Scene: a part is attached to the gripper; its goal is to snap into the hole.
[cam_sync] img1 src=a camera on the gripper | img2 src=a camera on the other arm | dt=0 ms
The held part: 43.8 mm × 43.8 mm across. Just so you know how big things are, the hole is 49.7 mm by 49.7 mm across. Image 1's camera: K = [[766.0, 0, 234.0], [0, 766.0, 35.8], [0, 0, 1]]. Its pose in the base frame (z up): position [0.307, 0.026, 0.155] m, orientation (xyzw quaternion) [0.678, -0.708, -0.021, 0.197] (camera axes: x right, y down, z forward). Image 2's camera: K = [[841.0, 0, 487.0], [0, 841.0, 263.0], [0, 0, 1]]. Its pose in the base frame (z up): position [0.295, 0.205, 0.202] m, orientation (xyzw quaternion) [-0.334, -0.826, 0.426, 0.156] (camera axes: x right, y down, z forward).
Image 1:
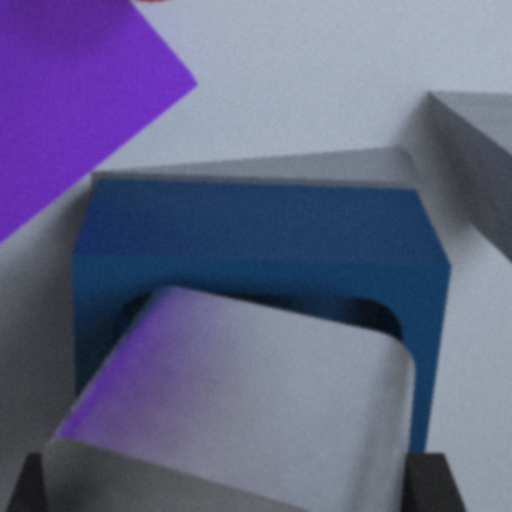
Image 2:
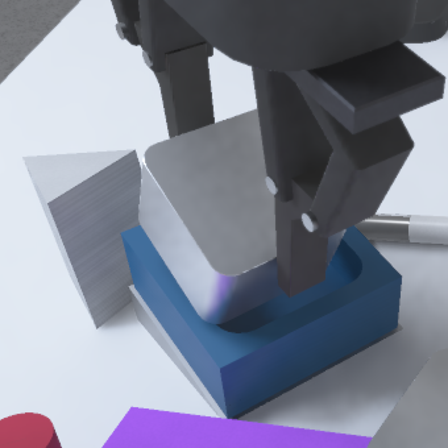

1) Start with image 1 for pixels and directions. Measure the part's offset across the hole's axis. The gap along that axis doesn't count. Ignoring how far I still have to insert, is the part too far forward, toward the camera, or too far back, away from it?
It's too far forward.

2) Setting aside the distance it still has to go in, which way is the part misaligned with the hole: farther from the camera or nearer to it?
Nearer

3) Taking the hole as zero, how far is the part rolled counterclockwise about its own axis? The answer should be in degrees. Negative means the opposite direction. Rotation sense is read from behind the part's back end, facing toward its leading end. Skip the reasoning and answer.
+2

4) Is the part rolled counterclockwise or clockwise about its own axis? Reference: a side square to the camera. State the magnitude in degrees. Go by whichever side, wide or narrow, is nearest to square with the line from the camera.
counterclockwise, 15°

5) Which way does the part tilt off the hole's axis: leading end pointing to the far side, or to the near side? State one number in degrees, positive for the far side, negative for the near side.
-1

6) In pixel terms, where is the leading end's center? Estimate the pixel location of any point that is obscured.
(272, 417)

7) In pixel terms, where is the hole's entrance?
(253, 413)

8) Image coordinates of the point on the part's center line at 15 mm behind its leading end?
(243, 494)

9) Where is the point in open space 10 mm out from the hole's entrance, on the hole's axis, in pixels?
(255, 460)

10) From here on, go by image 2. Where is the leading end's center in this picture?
(236, 240)

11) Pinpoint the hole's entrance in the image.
(262, 254)

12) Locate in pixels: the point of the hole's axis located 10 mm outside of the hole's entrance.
(260, 232)

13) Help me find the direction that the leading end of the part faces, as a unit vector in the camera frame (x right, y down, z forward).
[-0.38, 0.45, 0.81]

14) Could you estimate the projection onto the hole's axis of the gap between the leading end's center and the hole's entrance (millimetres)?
7.9 mm

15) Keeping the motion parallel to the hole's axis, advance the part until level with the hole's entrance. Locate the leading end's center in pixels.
(238, 258)

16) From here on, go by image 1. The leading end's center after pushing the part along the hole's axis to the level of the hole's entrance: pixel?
(270, 382)

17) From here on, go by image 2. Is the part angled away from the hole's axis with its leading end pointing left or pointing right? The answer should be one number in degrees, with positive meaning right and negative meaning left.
-11

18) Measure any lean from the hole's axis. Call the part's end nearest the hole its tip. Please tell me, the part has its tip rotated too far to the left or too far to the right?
Too far to the left.
